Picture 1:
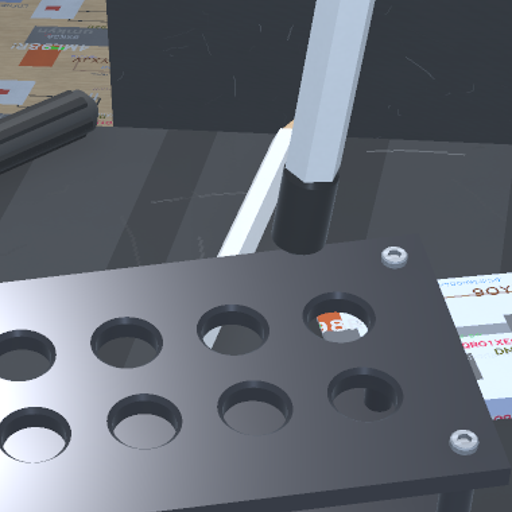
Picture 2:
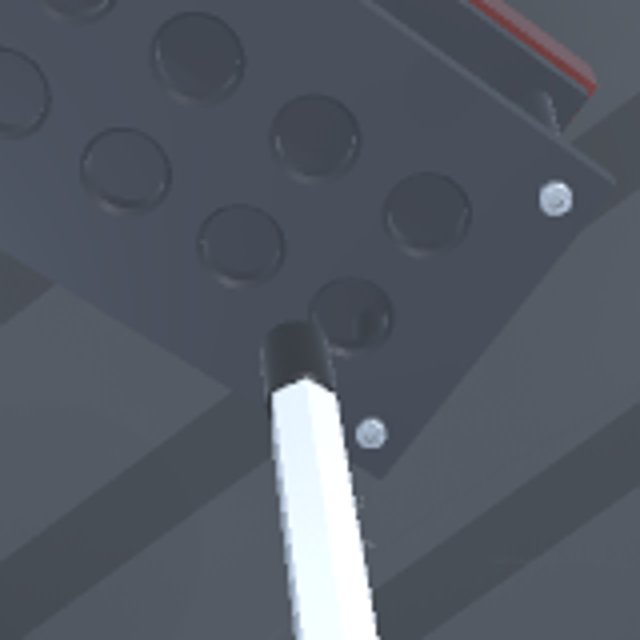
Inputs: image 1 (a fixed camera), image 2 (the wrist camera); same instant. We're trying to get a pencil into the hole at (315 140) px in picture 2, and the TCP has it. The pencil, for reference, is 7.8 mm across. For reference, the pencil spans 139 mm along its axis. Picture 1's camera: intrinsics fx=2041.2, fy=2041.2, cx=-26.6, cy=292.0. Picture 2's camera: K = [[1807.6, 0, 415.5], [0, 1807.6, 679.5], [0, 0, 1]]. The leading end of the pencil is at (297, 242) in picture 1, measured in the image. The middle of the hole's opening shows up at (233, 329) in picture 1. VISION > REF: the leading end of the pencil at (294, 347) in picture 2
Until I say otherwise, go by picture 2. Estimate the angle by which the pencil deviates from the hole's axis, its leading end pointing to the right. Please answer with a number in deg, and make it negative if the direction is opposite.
-6
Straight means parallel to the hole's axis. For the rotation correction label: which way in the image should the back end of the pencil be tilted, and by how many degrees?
Left, 6°
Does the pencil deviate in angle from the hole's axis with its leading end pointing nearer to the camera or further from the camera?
nearer
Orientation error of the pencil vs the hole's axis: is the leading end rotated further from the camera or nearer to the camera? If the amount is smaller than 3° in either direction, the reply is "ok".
ok
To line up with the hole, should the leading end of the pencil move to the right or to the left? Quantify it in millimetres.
1.1 mm right
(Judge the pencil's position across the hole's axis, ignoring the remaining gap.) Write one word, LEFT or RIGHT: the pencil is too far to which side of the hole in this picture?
LEFT
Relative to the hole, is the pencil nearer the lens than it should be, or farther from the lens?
Farther
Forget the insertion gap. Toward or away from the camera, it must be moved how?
Toward the camera
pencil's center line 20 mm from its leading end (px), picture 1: (319, 131)
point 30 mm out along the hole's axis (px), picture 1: (238, 185)
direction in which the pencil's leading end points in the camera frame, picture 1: [-0.04, 0.74, 0.68]
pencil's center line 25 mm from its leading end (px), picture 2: (311, 464)
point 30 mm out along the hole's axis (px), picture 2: (310, 236)
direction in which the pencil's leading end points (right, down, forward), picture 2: [-0.12, -0.63, 0.77]
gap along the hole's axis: 29.1 mm
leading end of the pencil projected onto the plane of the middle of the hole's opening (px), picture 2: (300, 246)
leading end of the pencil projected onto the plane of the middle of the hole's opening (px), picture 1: (288, 381)
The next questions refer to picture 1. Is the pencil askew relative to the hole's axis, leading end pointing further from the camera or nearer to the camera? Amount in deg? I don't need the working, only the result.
2° nearer
